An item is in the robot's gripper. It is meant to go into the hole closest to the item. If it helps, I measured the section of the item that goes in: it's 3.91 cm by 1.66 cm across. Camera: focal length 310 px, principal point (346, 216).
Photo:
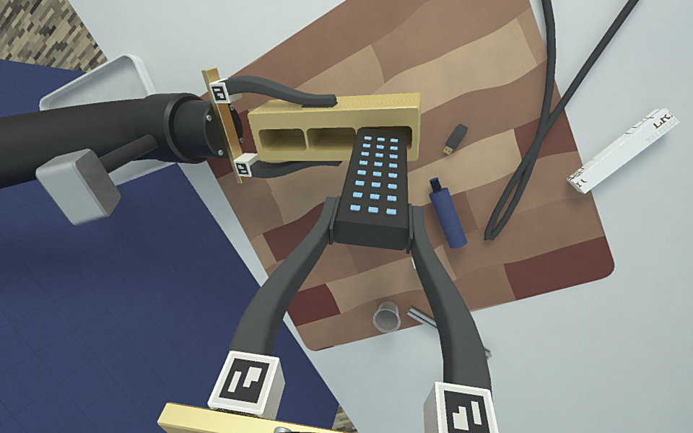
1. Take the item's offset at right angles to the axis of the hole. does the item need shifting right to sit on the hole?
yes

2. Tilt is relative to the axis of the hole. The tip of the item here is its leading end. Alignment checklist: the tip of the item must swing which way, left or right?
right

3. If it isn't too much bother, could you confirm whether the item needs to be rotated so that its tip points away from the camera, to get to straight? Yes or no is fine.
Yes

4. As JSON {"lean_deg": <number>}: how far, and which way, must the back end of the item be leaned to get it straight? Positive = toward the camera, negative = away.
{"lean_deg": 4}

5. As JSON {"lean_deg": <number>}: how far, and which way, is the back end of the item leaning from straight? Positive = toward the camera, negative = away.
{"lean_deg": -4}

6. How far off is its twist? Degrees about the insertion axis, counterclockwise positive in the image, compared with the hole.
-8

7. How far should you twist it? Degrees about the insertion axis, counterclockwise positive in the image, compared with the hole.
+8
